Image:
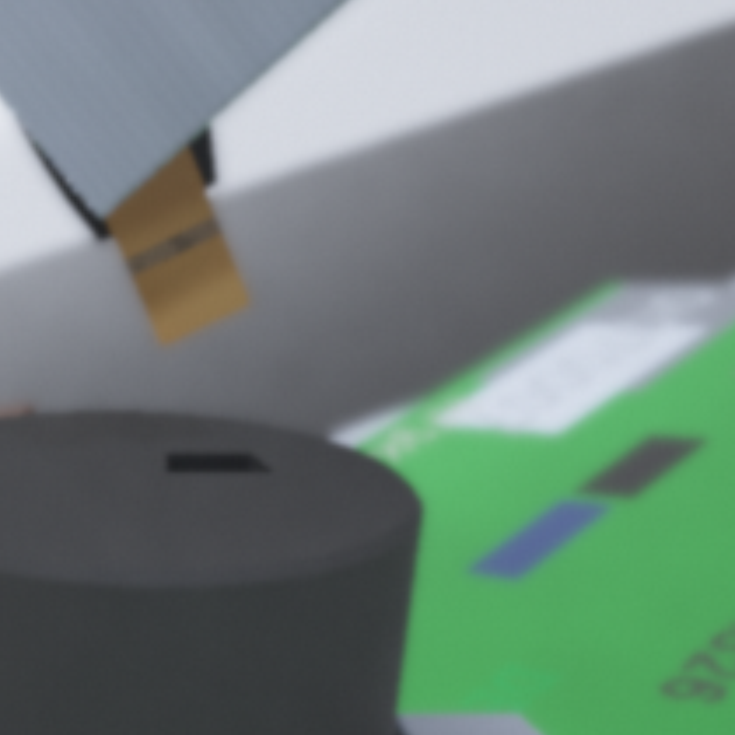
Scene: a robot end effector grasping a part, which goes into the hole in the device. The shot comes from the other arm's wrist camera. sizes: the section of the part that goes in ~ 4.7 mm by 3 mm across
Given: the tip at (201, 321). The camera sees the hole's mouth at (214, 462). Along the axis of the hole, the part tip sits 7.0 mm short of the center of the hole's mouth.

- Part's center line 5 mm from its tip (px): (161, 225)
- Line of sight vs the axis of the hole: 74°
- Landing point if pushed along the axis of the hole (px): (192, 462)
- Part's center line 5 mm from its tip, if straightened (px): (209, 214)
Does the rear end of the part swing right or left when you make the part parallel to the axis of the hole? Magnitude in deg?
26° right
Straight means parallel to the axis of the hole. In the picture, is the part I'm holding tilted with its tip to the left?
No
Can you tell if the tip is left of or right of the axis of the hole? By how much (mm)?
1 mm left
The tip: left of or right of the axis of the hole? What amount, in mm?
1 mm left
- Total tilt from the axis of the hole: 26°
